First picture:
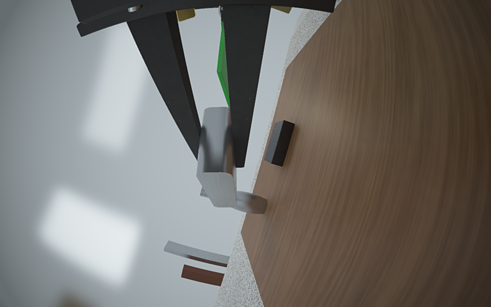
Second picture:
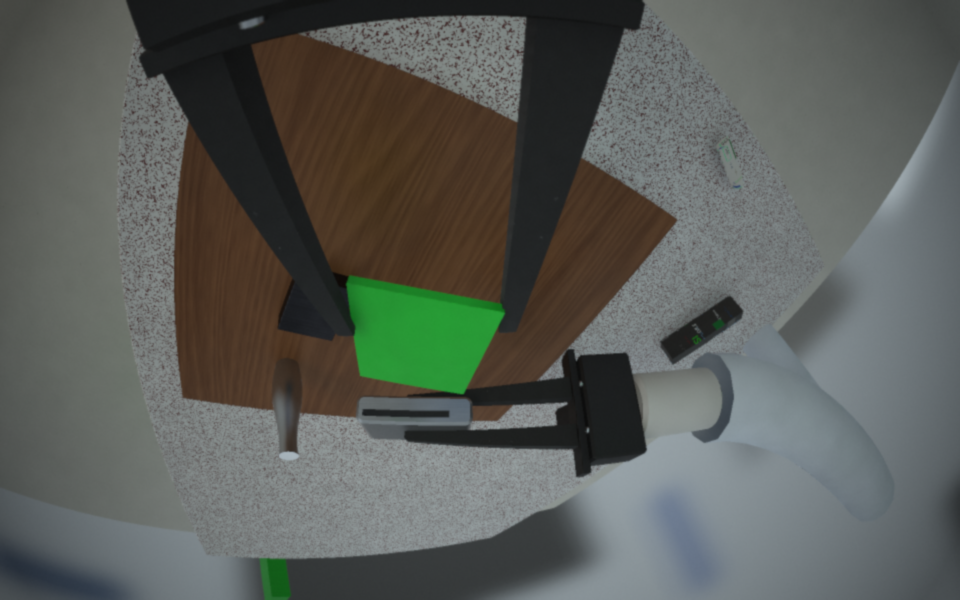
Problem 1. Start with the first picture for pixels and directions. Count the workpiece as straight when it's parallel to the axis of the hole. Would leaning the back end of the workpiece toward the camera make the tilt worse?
Yes
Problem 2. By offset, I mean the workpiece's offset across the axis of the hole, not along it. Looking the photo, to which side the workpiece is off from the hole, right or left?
Right
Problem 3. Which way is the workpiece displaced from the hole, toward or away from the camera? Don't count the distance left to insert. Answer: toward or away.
toward
